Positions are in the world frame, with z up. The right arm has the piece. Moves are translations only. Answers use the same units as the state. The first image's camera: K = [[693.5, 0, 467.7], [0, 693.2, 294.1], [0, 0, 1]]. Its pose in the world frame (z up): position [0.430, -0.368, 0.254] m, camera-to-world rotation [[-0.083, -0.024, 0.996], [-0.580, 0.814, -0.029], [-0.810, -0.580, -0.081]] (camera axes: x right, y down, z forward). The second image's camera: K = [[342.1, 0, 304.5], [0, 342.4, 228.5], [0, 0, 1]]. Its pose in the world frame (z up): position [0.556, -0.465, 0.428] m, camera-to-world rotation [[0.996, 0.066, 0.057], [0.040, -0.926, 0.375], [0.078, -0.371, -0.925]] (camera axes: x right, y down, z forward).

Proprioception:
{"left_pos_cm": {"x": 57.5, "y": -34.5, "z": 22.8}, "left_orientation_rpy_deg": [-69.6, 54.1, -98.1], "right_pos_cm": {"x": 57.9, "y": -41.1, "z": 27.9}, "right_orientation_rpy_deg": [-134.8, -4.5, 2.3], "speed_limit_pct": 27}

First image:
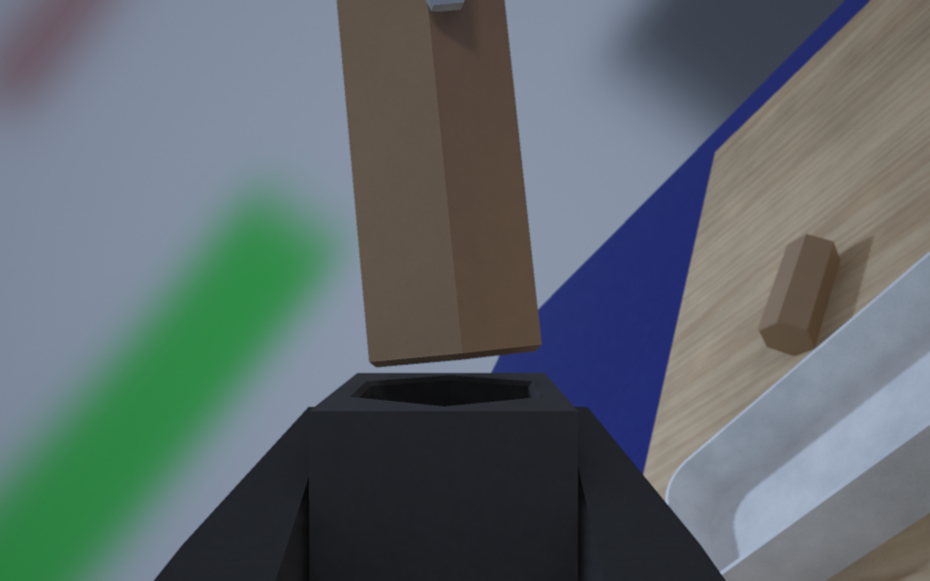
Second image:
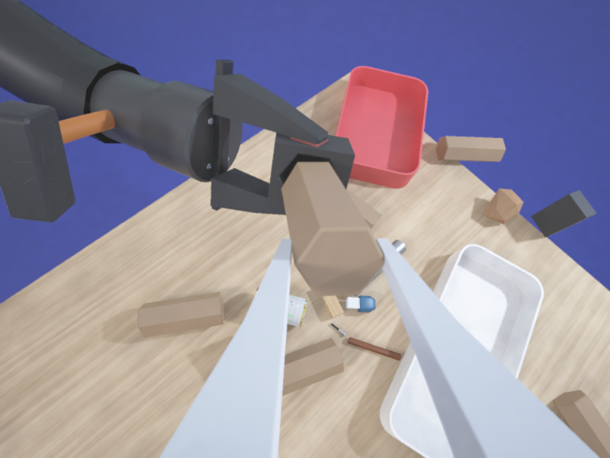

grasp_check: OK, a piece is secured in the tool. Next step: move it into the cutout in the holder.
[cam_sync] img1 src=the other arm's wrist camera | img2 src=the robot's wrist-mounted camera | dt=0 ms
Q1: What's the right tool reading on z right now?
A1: 27.9 cm
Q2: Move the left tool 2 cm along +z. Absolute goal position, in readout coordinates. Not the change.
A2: {"x": 57.5, "y": -34.5, "z": 24.8}
